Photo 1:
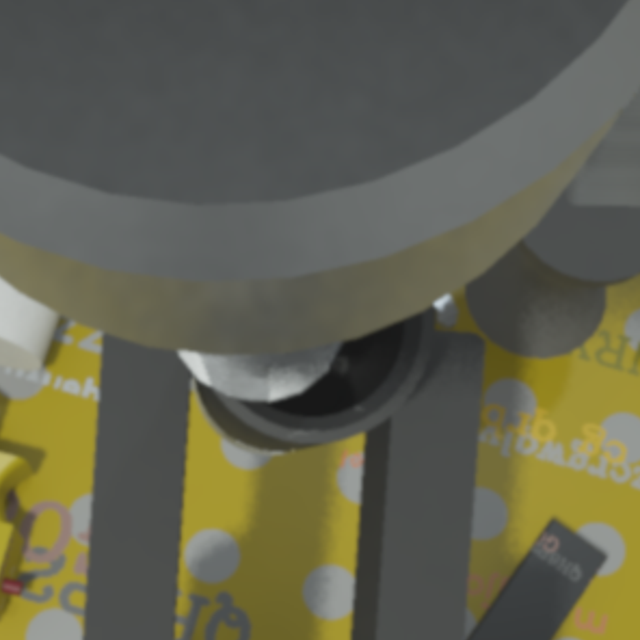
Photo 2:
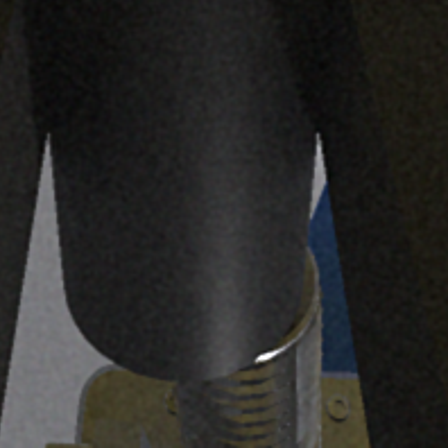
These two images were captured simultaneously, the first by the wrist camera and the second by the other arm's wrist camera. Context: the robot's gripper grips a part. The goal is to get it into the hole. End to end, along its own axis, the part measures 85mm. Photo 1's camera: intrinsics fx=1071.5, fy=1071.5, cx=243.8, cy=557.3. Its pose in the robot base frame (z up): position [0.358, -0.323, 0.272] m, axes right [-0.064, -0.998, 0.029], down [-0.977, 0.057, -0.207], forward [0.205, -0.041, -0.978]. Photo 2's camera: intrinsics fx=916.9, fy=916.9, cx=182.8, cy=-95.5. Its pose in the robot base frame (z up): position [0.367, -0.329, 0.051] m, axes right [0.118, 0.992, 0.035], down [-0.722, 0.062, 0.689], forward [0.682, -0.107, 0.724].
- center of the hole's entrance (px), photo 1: (313, 321)
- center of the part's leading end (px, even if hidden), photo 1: (259, 317)
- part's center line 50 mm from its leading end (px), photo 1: (248, 132)
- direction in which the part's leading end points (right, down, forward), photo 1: [0.03, 0.02, 1.00]
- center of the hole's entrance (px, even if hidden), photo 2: (183, 268)
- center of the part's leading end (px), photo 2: (236, 277)
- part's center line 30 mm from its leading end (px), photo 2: (247, 404)
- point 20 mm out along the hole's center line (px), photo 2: (183, 373)
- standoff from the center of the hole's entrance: 1.3 mm
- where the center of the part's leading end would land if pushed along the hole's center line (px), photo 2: (237, 269)
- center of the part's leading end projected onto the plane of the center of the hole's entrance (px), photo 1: (259, 318)

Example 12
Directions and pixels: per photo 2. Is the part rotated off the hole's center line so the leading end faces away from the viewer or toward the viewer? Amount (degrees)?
toward, 5°

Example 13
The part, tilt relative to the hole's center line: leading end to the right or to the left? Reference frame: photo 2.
left

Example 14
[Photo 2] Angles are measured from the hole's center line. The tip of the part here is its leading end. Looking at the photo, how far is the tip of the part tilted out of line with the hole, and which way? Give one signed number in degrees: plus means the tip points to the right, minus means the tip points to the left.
-4°

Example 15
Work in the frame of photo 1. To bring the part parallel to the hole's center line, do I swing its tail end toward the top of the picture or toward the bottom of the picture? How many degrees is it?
down, 6°

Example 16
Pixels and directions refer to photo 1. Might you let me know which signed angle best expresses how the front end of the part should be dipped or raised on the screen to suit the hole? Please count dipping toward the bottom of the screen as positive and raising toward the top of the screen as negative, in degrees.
-6°

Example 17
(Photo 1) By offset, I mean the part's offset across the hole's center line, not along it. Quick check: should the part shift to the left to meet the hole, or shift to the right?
It should shift to the right.
